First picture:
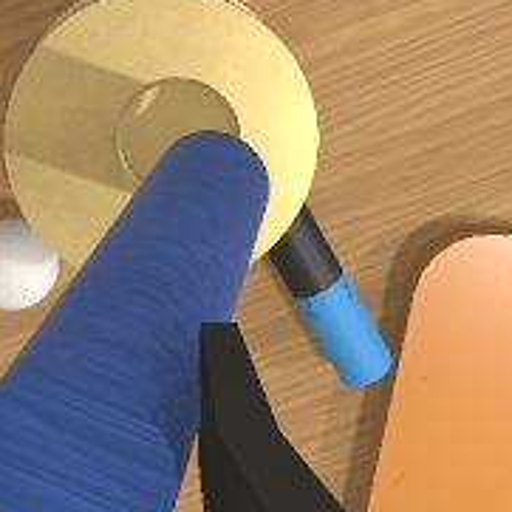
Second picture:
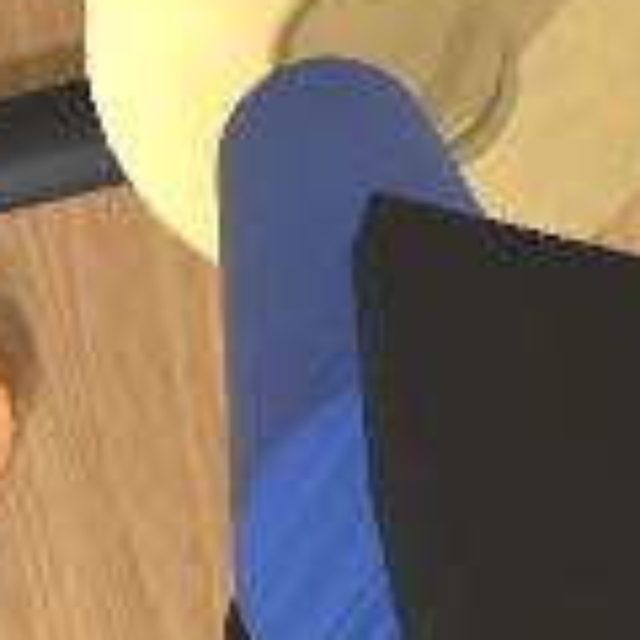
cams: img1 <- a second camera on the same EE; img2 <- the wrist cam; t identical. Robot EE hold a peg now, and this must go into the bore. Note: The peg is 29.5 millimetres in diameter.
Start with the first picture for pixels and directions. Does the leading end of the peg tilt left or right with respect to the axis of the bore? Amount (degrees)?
right, 14°
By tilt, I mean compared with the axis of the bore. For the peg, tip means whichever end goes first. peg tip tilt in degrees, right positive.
14
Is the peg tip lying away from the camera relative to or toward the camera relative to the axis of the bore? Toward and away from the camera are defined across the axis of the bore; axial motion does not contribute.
away
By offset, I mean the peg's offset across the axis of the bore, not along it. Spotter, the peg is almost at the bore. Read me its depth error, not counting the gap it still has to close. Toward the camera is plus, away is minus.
-10 mm
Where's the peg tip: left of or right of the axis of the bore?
right
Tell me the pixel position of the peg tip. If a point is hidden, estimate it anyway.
(211,186)
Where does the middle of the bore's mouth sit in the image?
(176,140)
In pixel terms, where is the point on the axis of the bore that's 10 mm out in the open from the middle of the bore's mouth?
(178,150)
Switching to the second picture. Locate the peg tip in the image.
(328,167)
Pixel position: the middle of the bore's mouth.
(397,78)
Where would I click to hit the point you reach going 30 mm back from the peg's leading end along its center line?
(346,229)
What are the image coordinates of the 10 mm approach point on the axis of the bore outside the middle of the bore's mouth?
(402,110)
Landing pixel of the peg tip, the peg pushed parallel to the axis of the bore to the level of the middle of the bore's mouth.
(325,116)
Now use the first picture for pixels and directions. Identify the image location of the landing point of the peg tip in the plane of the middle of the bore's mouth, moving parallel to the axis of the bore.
(206,168)
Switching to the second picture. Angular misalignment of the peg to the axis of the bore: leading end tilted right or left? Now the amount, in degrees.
left, 4°
